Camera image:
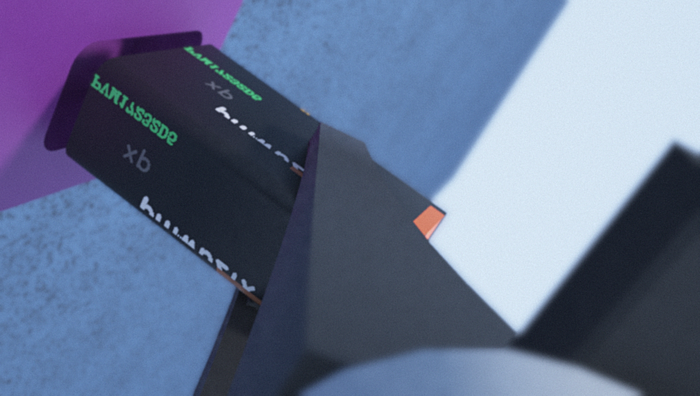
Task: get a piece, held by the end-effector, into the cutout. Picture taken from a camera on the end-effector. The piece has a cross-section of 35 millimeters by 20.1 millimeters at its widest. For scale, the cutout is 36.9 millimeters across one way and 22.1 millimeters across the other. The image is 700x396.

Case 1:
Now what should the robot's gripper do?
It's lined up and straight, so slide it straight in.
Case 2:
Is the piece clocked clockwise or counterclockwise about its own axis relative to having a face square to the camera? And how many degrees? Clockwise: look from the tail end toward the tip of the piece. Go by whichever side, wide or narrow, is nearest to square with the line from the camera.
Counterclockwise, 28°
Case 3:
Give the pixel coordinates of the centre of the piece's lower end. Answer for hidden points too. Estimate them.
(145, 97)
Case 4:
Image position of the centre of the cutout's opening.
(130, 87)
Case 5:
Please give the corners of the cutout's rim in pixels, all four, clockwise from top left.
(79, 42), (208, 29), (167, 120), (37, 155)
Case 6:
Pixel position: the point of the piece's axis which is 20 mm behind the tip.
(229, 159)
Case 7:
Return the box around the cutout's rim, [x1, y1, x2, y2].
[37, 29, 208, 155]
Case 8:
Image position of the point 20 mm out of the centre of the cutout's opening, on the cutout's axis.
(213, 149)
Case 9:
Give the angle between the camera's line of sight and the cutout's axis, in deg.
62°
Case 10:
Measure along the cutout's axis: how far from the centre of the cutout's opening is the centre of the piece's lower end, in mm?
3.4 mm
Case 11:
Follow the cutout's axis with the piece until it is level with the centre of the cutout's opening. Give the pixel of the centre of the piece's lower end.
(131, 86)
